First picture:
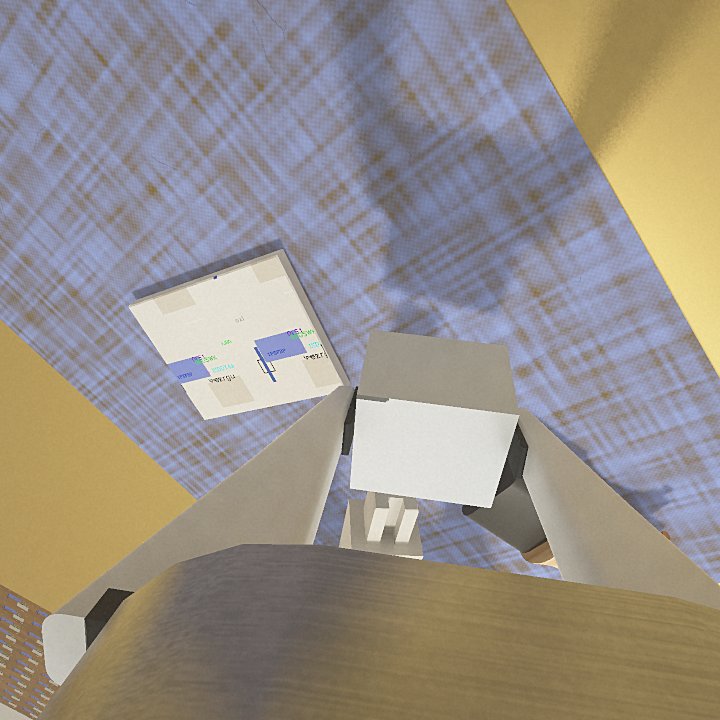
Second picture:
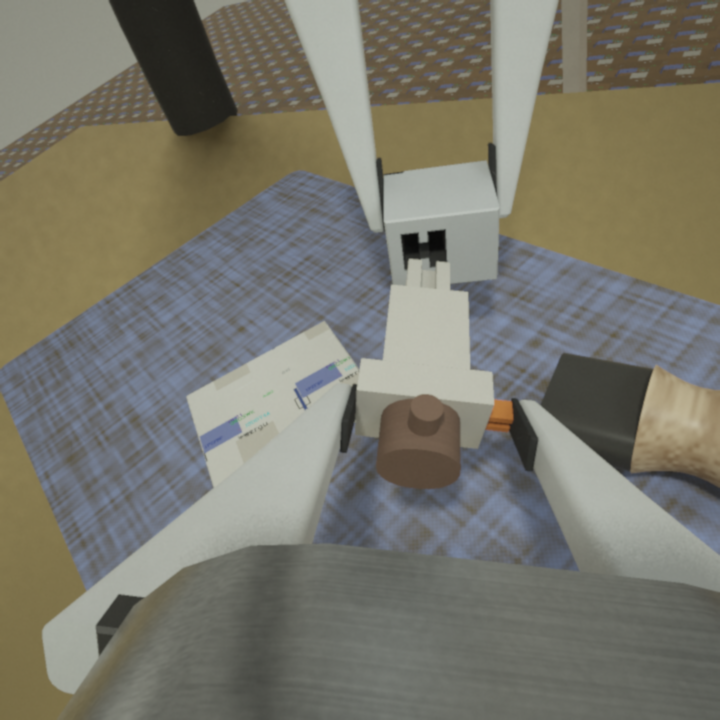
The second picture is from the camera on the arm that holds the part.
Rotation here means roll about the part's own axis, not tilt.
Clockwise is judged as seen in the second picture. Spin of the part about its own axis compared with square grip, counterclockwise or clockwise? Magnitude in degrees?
clockwise, 2°
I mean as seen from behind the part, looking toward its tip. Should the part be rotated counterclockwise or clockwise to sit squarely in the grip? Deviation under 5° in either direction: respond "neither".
neither
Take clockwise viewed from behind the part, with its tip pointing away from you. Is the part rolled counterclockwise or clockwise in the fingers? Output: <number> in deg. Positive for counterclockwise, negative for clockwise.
-2
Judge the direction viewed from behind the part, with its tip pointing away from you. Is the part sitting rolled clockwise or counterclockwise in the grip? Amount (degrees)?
clockwise, 2°
